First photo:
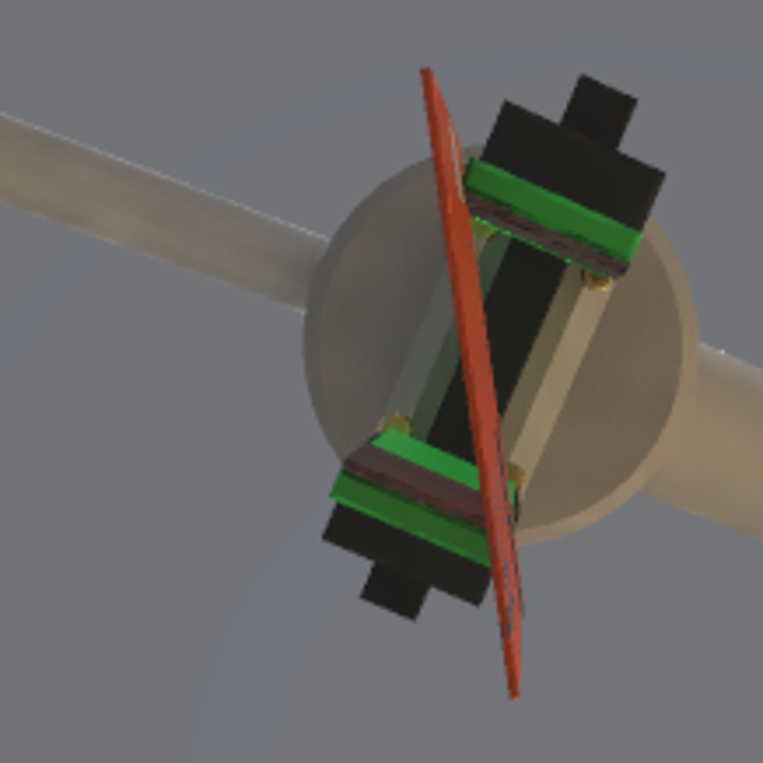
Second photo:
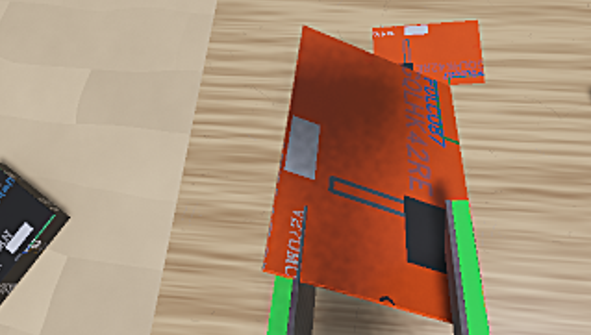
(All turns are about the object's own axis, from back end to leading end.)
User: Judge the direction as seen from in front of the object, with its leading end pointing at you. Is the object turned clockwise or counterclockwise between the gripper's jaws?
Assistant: Counterclockwise
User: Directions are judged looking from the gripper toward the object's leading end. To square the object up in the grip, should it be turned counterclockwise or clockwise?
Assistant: Counterclockwise
